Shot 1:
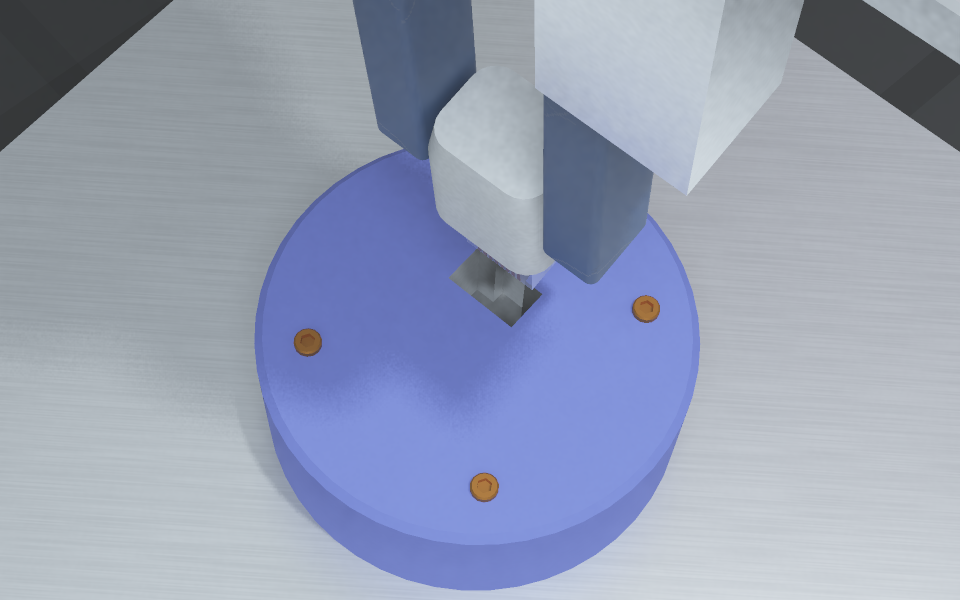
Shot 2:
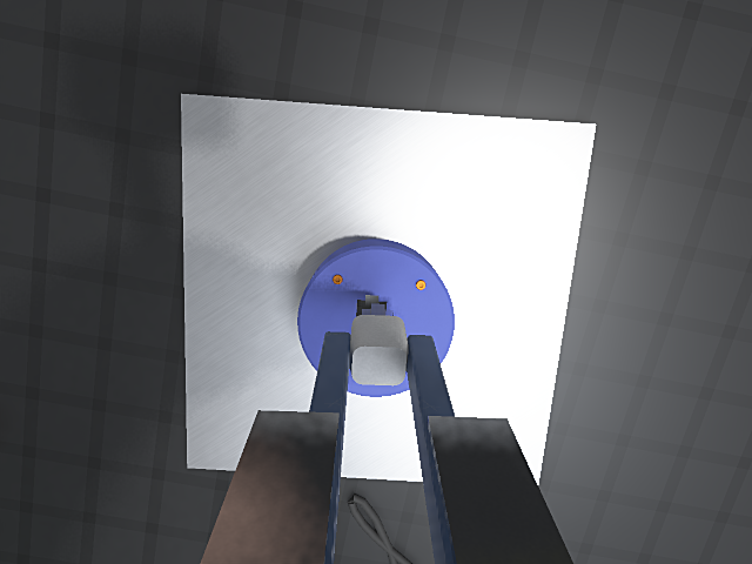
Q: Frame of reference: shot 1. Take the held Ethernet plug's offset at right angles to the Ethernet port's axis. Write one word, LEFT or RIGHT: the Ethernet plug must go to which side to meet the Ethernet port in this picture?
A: LEFT
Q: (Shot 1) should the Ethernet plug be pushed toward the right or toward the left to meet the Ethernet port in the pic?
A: toward the left
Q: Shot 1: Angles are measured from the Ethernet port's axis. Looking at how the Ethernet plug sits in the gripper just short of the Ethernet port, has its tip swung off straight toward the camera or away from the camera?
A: Its tip has swung 5.7° away from the camera.
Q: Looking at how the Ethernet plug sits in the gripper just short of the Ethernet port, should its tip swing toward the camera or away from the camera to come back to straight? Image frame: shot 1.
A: Its tip should swing 5.7° toward the camera.
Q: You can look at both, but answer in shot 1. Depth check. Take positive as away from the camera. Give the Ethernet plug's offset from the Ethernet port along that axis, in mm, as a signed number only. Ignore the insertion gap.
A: -0.6
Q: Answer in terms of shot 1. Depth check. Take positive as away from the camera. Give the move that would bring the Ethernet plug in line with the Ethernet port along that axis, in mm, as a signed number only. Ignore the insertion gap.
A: +0.6
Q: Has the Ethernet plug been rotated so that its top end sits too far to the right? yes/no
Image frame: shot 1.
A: no
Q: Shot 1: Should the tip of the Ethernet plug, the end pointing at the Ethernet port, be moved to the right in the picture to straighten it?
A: No
